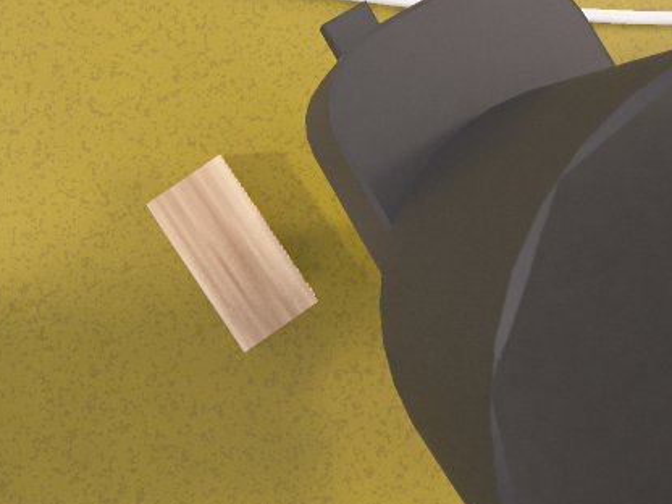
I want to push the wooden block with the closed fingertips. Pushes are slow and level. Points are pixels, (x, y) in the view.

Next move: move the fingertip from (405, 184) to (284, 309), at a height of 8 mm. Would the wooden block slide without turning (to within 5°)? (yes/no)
no
